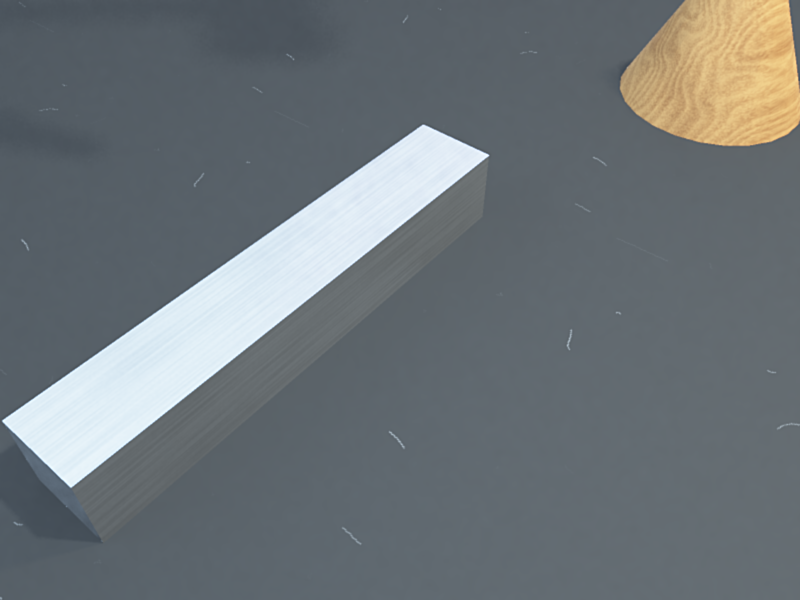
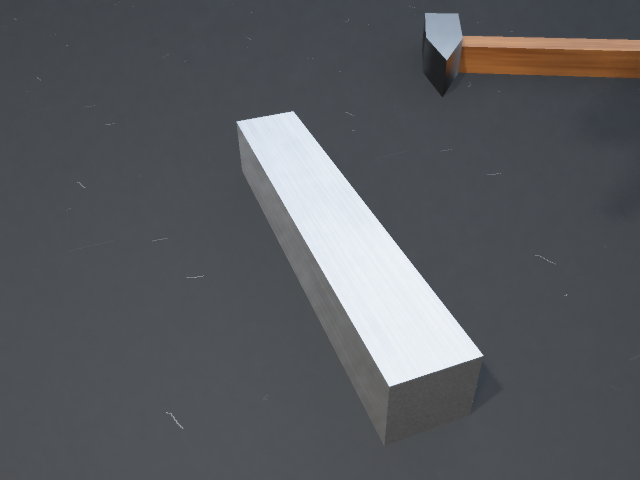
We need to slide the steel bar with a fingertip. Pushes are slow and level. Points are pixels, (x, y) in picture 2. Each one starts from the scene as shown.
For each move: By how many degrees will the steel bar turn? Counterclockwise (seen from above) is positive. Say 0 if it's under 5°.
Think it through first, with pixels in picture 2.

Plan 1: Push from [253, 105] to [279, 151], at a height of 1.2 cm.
Center of mass: [327, 236]
The line of the push goes through the center of mass.
That leaves almost no lever to turn it.
Answer: 0

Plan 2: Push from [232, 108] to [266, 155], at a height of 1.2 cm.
Center of mass: [327, 236]
The line of the push goes through the center of mass.
That leaves almost no lever to turn it.
Answer: 0

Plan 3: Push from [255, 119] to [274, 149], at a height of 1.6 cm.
Center of mass: [327, 236]
The line of the push goes through the center of mass.
That leaves almost no lever to turn it.
Answer: 0

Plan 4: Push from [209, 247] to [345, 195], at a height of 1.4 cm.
Center of mass: [327, 236]
Looking along the push, its line passes 2.0 cm left of the center of mass.
Pushing on the left turns it clockwise.
Answer: -24

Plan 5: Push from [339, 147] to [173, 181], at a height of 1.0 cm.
Center of mass: [327, 236]
Looking along the push, its line passes 7.2 cm right of the center of mass.
Pushing on the right turns it counterclockwise.
Answer: 34

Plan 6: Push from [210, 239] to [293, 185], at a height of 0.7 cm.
Center of mass: [327, 236]
Looking along the push, its line passes 4.3 cm left of the center of mass.
Pushing on the left turns it clockwise.
Answer: -13

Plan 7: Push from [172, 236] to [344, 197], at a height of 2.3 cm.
Center of mass: [327, 236]
Looking along the push, its line passes 1.1 cm left of the center of mass.
Pushing on the left turns it clockwise.
Answer: -20

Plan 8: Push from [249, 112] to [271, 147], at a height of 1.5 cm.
Center of mass: [327, 236]
The line of the push goes through the center of mass.
That leaves almost no lever to turn it.
Answer: 0
